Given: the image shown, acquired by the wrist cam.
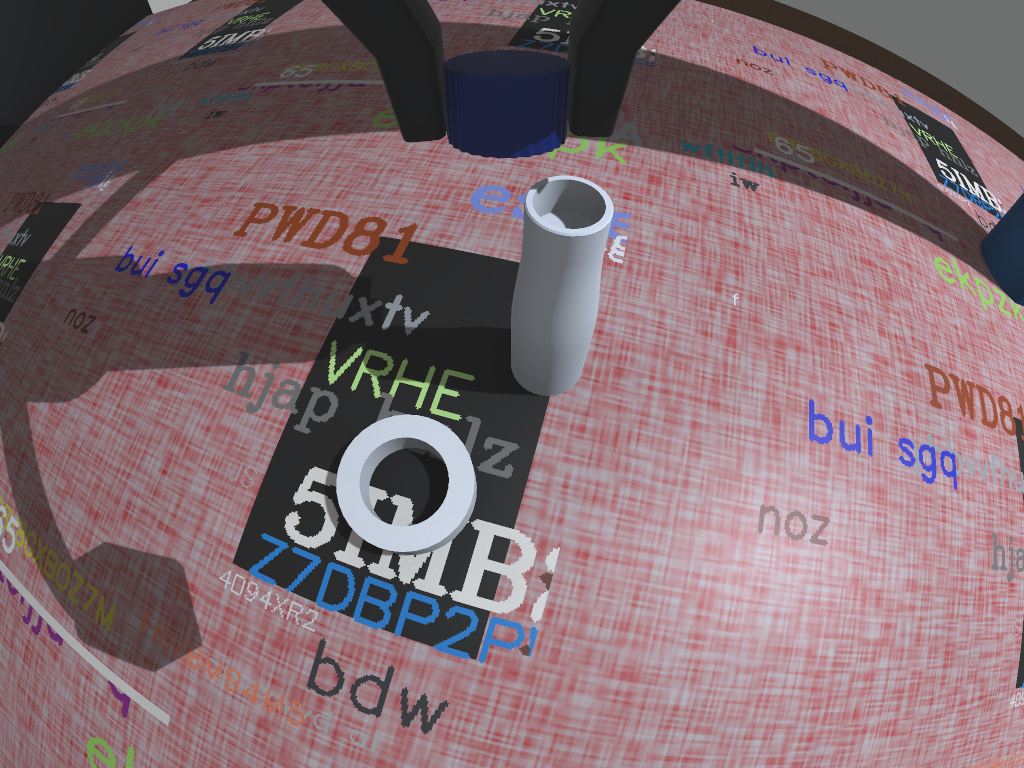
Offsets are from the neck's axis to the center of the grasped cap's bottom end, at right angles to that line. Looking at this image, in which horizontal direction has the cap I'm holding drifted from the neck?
To the left.
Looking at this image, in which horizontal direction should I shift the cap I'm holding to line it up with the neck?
To the right.
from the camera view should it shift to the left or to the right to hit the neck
to the right
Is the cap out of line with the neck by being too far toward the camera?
No
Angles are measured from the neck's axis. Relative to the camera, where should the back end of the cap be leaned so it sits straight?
Toward the camera
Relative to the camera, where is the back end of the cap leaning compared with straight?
Away from the camera
